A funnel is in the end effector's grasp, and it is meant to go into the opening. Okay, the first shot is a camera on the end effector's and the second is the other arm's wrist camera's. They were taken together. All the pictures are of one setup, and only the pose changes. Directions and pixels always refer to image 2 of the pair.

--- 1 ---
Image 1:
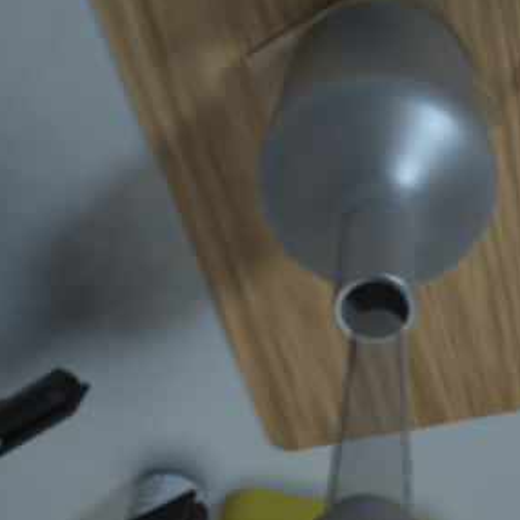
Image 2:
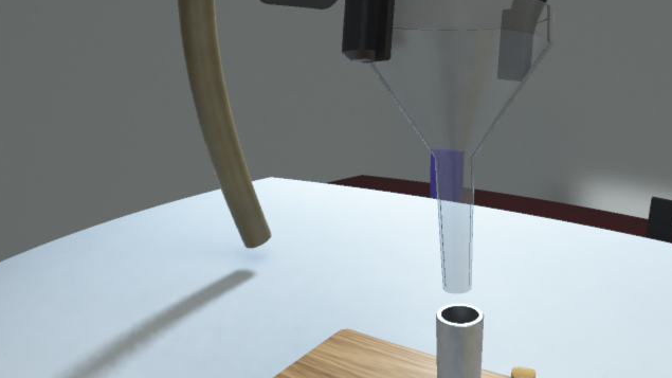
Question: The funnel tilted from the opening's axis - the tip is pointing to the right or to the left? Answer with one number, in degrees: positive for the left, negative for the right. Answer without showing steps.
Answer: -2

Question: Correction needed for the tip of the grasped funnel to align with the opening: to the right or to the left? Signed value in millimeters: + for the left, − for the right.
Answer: -1.1

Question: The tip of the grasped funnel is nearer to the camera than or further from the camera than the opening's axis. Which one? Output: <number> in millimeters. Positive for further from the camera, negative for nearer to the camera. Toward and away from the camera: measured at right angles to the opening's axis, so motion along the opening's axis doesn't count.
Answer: 1.6
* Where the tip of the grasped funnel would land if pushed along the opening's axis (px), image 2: (456, 311)

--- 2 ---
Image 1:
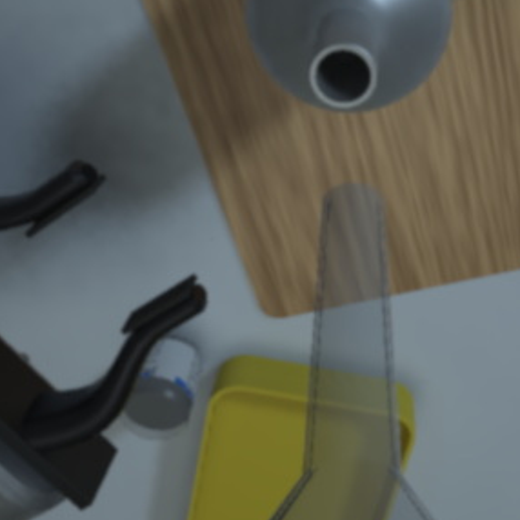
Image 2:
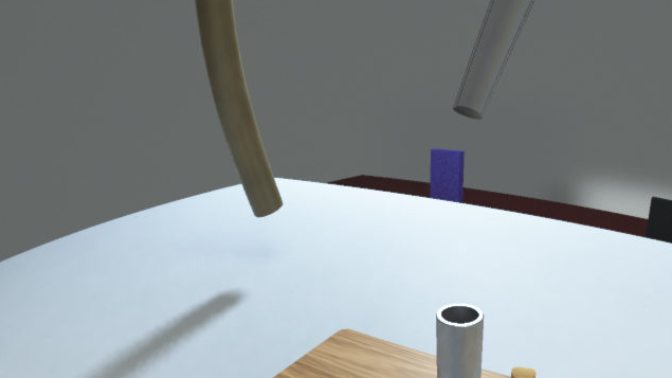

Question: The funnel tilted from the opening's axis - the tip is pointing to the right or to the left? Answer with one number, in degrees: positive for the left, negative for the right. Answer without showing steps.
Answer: 17

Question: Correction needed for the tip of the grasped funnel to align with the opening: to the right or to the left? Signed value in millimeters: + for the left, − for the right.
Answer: 0.5

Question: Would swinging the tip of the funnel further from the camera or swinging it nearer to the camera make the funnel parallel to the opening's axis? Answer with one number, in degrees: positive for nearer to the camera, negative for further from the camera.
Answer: 13

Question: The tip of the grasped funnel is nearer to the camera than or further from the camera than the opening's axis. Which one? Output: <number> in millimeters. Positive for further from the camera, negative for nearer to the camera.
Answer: 4.5
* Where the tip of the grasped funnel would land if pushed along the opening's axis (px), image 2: (461, 308)

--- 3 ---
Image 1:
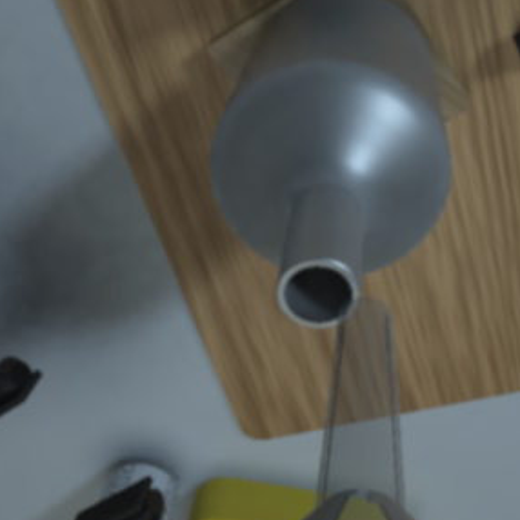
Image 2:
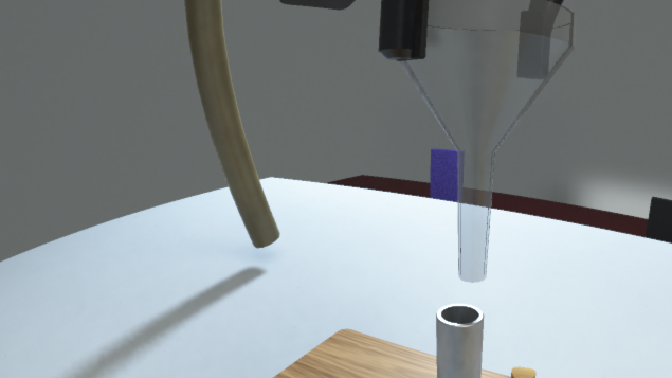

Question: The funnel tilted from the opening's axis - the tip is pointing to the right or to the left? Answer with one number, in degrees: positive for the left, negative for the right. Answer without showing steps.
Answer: 0

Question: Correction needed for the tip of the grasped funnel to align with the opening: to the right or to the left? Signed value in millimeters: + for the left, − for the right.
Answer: 3.9

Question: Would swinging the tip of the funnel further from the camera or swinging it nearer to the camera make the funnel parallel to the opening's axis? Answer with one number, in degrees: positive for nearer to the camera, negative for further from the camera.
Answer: 0

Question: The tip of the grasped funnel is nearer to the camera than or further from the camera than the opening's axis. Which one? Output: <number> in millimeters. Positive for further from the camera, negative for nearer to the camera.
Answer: 8.6
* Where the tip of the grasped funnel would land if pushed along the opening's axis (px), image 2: (471, 303)

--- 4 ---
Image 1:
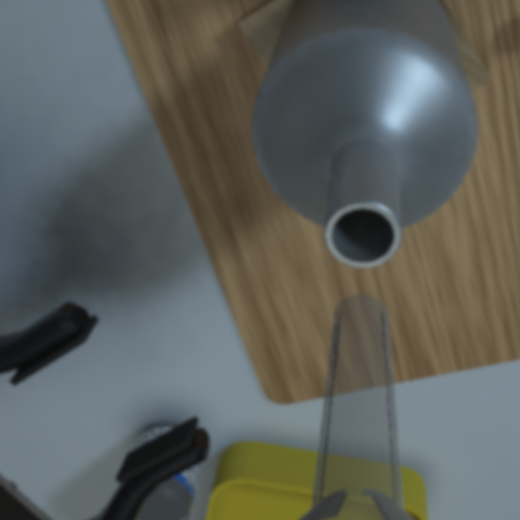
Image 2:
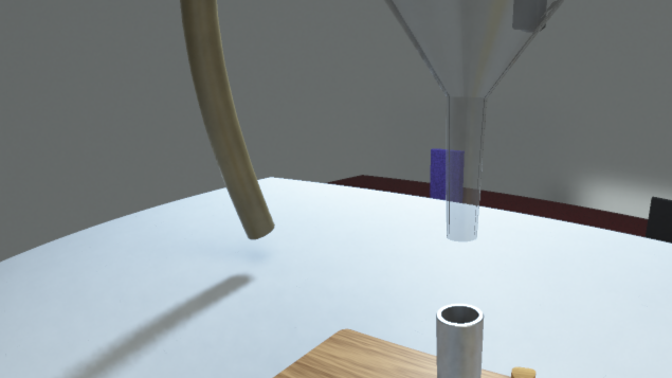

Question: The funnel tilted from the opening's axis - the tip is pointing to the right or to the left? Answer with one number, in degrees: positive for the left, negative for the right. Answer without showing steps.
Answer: 0

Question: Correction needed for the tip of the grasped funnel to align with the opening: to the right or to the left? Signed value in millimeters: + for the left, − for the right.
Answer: 0.0

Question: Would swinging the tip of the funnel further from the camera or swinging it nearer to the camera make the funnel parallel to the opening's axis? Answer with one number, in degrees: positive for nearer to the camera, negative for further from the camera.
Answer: 0

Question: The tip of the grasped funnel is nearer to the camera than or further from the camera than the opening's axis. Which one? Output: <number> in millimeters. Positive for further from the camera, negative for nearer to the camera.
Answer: 0.0
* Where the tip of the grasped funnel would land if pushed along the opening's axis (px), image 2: (460, 314)
